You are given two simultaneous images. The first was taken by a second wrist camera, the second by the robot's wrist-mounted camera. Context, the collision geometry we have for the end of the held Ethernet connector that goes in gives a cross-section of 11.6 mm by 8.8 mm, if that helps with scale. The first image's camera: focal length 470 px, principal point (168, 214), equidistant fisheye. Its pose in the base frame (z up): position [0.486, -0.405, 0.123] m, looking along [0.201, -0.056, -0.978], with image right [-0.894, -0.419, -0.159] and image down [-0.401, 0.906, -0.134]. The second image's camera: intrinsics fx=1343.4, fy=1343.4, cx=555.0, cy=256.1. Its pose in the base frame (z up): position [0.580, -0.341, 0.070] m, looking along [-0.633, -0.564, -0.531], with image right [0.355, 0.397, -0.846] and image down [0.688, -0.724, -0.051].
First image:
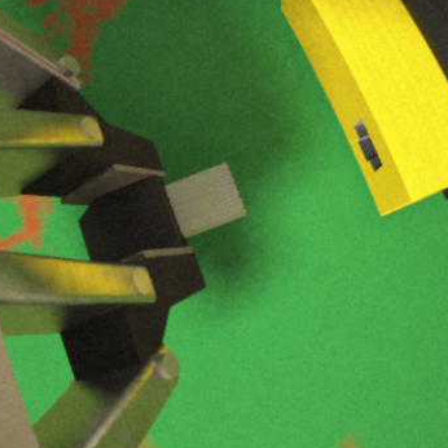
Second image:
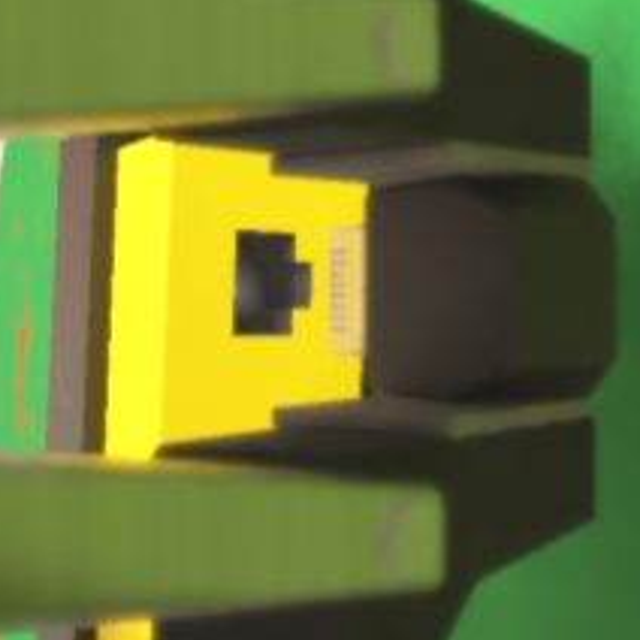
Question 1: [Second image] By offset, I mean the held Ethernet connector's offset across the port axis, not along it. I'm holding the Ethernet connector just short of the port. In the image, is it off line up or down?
down

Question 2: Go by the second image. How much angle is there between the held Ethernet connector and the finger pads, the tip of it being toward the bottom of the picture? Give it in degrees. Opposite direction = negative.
0

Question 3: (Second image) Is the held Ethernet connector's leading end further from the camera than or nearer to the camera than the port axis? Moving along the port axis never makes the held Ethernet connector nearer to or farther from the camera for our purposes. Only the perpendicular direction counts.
nearer
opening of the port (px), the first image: (368, 145)
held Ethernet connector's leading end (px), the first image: (236, 189)
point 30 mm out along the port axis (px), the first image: (253, 190)
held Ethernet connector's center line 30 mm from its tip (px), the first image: (114, 236)
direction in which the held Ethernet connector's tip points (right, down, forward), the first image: [0.93, -0.36, -0.11]
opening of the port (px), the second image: (264, 283)
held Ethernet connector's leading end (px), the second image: (360, 290)
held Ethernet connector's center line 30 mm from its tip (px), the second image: (524, 288)
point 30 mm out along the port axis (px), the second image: (371, 280)
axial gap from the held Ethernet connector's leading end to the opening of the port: 3.37 cm
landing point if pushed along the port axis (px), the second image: (240, 292)
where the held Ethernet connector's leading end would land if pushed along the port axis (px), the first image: (368, 137)
